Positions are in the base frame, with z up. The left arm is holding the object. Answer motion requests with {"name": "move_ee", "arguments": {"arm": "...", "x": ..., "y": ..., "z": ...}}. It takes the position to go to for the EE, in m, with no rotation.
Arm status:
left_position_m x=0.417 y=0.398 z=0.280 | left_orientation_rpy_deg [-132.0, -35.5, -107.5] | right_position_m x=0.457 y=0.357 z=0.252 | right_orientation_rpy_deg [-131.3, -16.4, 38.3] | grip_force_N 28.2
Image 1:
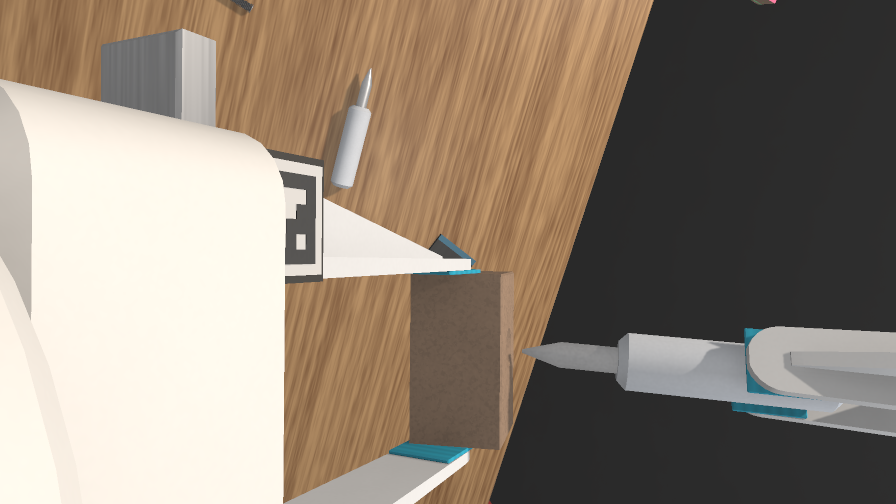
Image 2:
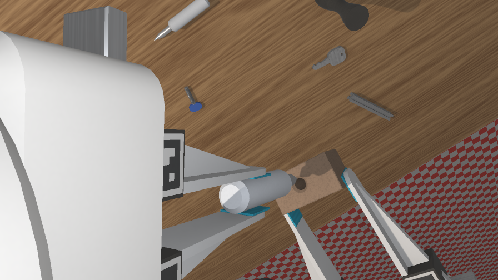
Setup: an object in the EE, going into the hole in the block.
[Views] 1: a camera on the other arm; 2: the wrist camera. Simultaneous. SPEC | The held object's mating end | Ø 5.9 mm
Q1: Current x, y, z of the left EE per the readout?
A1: x=0.417 y=0.398 z=0.280

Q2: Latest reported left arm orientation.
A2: [-132.0, -35.5, -107.5]

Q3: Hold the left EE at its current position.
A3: {"name": "move_ee", "arguments": {"arm": "left", "x": 0.417, "y": 0.398, "z": 0.280}}
